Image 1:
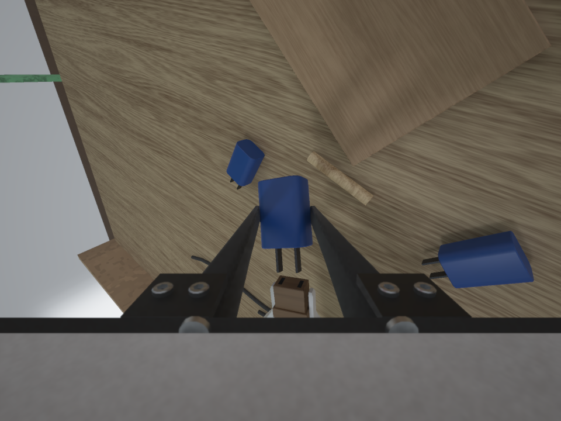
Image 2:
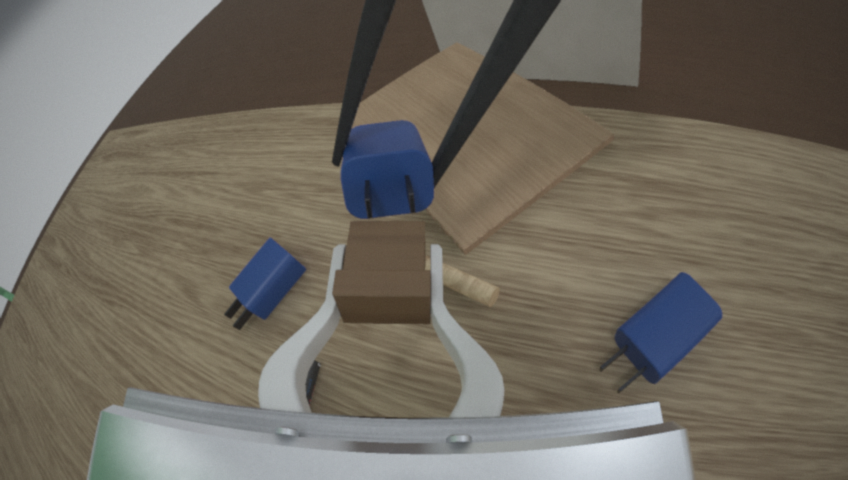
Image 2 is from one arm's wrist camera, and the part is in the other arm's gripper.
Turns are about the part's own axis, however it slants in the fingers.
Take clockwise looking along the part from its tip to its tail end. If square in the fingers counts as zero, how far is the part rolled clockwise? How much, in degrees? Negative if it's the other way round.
-25.2
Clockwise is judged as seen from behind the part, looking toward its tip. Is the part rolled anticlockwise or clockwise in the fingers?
clockwise
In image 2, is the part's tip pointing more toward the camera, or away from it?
toward
